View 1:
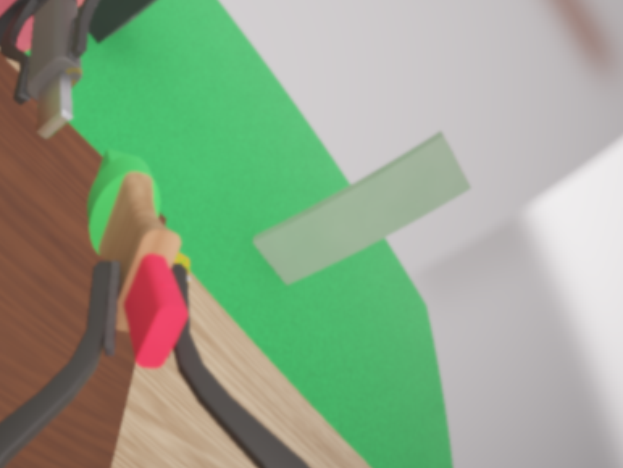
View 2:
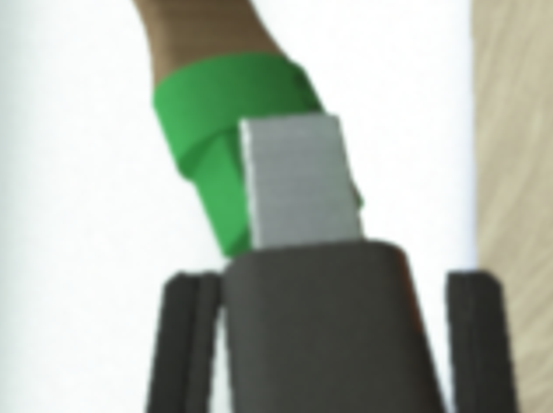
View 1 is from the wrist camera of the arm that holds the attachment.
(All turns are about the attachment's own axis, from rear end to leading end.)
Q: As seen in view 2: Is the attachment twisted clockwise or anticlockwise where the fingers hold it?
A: Anticlockwise
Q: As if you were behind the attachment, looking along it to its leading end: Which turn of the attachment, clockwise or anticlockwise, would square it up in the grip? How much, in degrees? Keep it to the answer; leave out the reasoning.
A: Anticlockwise, 18 degrees
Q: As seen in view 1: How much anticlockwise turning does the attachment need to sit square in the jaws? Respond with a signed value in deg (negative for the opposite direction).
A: 18
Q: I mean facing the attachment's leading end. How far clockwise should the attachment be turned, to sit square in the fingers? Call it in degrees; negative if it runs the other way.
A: 18
